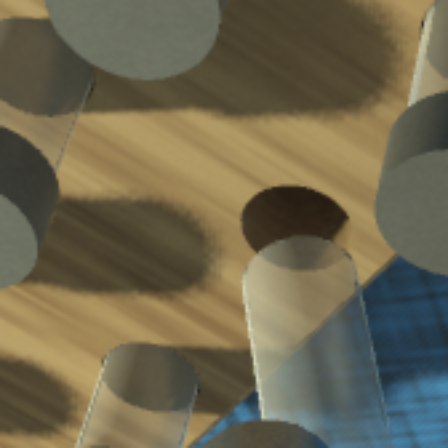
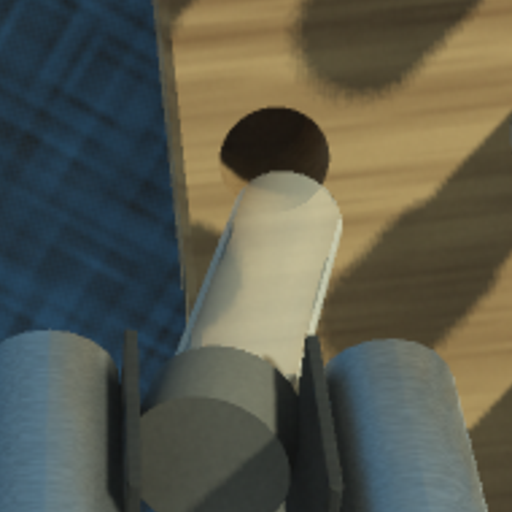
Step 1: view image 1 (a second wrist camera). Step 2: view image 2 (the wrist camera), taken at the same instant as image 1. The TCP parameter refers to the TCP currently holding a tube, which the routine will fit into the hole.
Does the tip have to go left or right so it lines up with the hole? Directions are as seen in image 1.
Left
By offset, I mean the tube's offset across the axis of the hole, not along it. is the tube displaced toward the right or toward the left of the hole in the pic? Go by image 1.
toward the right
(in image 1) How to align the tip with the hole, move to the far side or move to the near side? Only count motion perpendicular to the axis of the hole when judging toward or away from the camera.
Far side
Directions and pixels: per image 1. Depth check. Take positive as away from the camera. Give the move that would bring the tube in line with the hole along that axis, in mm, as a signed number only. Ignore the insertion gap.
+3
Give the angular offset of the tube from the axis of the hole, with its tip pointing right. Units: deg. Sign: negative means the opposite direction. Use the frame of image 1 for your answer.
-17
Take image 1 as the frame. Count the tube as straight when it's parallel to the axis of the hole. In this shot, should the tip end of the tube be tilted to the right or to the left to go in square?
It should be tilted to the right.
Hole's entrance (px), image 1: [296, 229]
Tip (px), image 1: [298, 272]
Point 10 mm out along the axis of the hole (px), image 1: [282, 287]
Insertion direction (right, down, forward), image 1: [0.18, -0.75, 0.64]
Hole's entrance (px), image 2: [274, 160]
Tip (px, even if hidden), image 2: [287, 217]
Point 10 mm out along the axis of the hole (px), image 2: [283, 186]
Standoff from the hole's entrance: 1.1 cm
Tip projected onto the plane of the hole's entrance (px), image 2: [278, 188]
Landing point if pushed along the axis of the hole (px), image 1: [313, 210]
